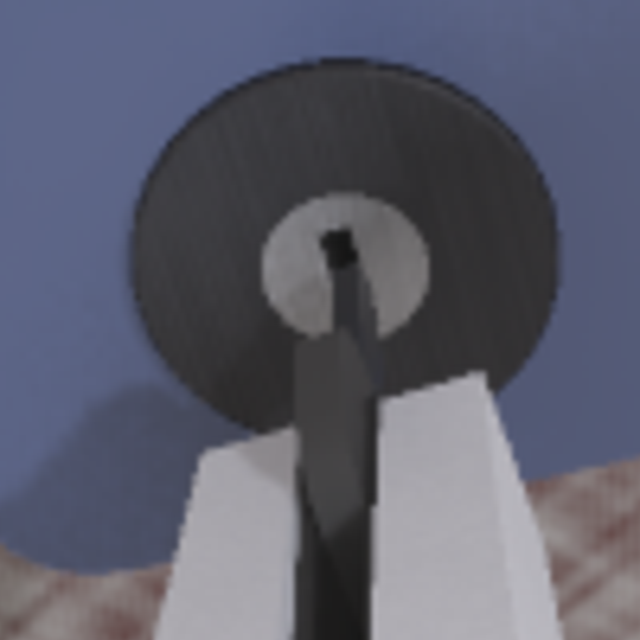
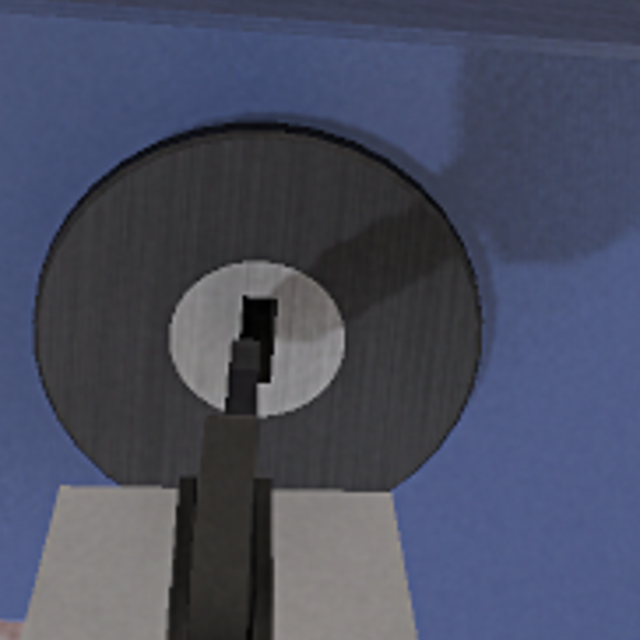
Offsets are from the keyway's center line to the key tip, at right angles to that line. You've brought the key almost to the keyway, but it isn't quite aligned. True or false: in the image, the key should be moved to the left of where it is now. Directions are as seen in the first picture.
True
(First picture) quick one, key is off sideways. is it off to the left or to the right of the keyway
to the right
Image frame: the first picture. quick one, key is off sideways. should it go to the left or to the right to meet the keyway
to the left
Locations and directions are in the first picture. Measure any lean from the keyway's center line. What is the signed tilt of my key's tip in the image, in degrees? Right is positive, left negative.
-2°
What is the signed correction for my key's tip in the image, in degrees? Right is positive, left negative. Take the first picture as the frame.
2°
